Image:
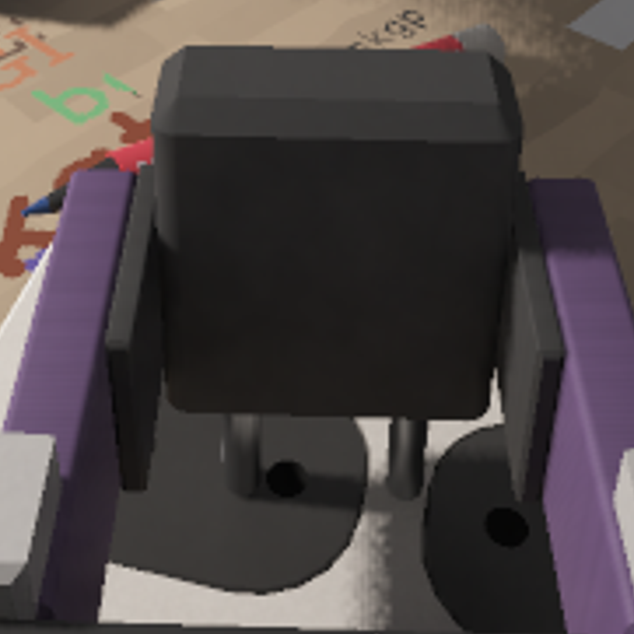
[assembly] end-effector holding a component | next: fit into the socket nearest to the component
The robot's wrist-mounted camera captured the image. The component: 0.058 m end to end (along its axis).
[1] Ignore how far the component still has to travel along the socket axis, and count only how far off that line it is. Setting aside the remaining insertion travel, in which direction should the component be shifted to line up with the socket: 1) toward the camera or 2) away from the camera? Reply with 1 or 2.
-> 2

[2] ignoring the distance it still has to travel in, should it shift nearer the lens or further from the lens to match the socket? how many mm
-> further from the lens, 3.1 mm

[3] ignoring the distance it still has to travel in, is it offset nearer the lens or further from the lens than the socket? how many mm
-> nearer the lens, 3.1 mm

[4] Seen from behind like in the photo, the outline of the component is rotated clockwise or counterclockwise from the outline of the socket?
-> counterclockwise

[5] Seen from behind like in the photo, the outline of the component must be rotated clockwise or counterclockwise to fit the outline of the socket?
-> clockwise

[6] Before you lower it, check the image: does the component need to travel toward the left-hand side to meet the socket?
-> Yes

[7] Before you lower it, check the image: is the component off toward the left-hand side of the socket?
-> No
